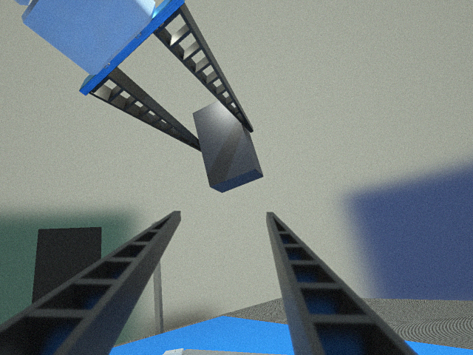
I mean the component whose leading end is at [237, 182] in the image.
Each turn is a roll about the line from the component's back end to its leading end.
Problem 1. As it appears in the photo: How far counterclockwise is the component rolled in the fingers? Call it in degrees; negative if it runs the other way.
-11
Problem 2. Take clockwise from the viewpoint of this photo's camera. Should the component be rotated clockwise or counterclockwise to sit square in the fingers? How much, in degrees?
11° counterclockwise
